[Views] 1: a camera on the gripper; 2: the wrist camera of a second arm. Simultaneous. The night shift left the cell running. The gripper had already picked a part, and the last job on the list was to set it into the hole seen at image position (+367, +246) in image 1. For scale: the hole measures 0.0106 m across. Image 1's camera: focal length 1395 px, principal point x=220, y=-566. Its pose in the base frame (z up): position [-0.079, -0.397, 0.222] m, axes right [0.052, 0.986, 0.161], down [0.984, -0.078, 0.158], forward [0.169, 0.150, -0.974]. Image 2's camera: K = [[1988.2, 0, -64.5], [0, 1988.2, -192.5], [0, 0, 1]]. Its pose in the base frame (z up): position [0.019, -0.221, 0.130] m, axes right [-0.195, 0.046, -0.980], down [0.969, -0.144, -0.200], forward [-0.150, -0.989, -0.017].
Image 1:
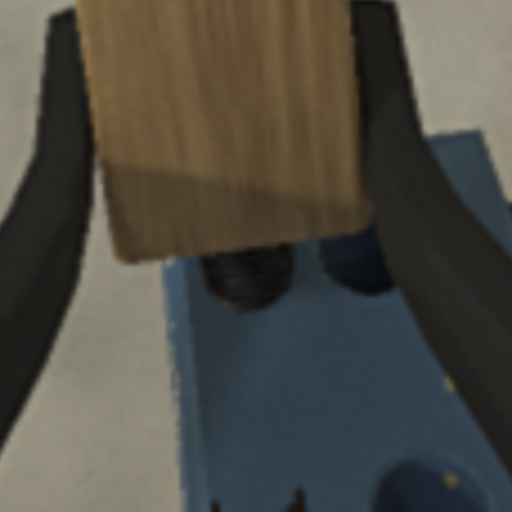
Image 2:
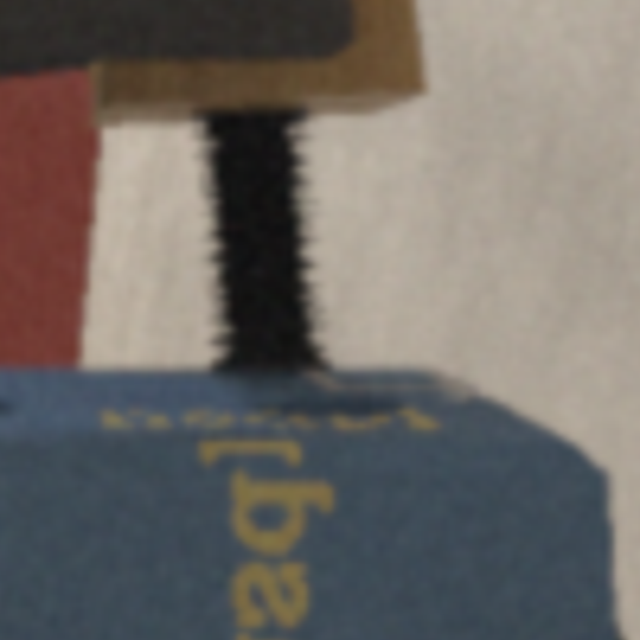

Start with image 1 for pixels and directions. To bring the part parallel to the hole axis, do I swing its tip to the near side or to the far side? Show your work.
Tip at x=248, y=269
30 mm back along its center line: x=222, y=62
If it were straight, that would be at x=244, y=47
The difference has a component of 14.1 px to the near side
At about 7.97 px/mm, that's 14.1 / 7.97 = 1.8 mm
Its rear end leans asin(1.8 / 30) = 3° that way, so its tip points to the far side
Answer: near side

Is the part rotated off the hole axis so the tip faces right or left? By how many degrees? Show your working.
Tip at x=248, y=269
30 mm back along its center line: x=222, y=62
If it were straight, that would be at x=244, y=47
The difference has a component of 21.7 px left
At about 10.29 px/mm, that's 21.7 / 10.29 = 2.1 mm
Its rear end leans asin(2.1 / 30) = 4° that way, so its tip points right
Answer: right, 4°

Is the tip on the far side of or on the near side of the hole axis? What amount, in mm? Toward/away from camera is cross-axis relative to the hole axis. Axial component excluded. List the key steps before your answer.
Image 1: tip at x=248, y=269, hole at x=367, y=246
Image 2: tip at x=270, y=371, hole at x=320, y=404
Let g be the gap along the axis, d the offset away from image 1's camera, and s the offset to the right in image 1
s ≈ -12.5 mm
In image 1 it looks -3.1 mm out along the axis: 0.63 g + 0.78 d + 0.04 s = -3.1
In image 2 it looks 2.4 mm out along the axis: 0.99 g - 0.14 s = 2.4
Solving: g = 0.7 mm, d = -3.9 mm
Answer: near side, 3.9 mm

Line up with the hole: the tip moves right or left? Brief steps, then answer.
Tip at x=248, y=269, hole at x=367, y=246
Gap along the axis ≈ 0.6 mm
Pushed straight in, it lands at x=248, y=273
Its miss has a component of 118.2 px left
Scale that way ≈ 9.43 px/mm
Offset = 118.2 / 9.43 = 12.5 mm
Answer: right

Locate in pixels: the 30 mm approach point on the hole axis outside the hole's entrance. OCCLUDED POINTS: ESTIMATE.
x=372, y=27

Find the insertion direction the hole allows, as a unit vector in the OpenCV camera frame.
[0.02, 0.93, 0.36]

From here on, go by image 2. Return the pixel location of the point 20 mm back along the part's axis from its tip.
x=249, y=110

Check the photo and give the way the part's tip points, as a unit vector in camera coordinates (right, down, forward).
[0.05, 0.97, -0.22]

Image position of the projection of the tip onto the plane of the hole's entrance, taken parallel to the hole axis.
x=270, y=378
